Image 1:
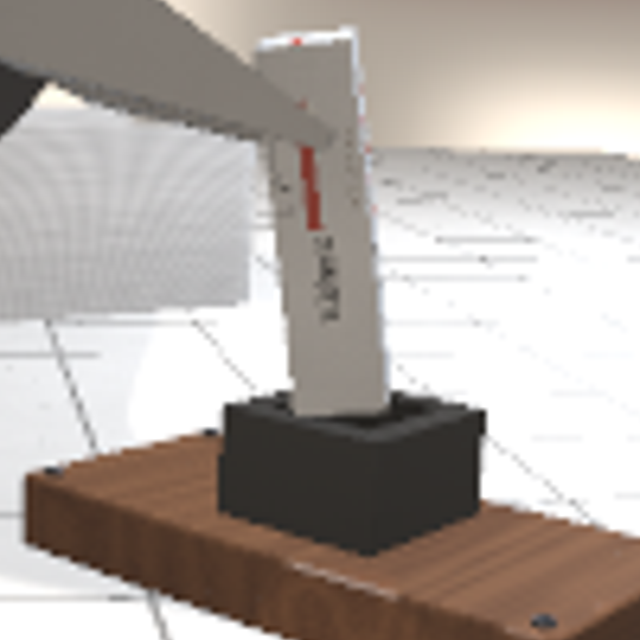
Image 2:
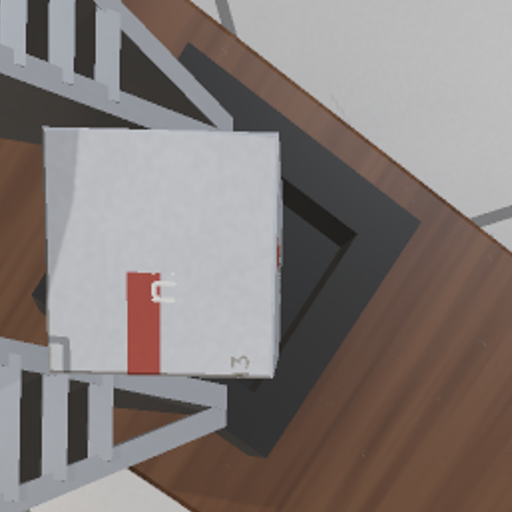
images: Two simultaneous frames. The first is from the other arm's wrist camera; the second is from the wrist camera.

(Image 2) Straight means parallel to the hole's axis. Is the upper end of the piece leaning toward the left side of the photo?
Yes

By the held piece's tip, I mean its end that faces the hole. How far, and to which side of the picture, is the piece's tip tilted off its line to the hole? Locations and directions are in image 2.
8° to the right

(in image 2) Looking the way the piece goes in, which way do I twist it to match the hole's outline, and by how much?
Clockwise, 33°

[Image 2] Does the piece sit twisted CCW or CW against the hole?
It sits twisted 33° CCW.

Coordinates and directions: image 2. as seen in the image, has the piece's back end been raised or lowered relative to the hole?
it's been lowered.

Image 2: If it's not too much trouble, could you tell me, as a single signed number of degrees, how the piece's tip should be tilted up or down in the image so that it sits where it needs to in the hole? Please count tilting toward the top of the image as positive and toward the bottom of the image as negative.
-5°

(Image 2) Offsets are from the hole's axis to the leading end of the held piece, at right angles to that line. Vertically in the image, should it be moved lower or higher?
Higher

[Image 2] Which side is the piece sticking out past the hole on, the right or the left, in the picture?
left

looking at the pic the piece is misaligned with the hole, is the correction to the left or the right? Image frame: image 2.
to the right
